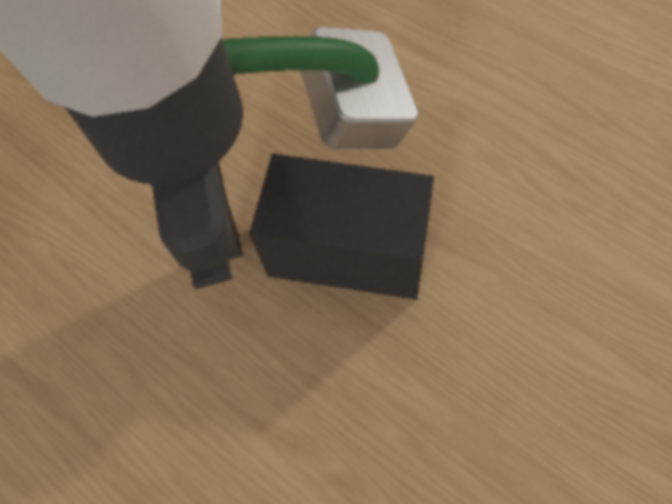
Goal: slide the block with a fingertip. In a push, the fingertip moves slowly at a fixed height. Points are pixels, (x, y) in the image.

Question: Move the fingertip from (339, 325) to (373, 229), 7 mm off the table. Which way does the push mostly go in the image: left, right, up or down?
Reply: up

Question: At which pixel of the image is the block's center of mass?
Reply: (346, 228)

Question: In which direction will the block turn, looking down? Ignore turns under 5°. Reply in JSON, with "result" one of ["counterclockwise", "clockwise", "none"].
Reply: {"result": "counterclockwise"}
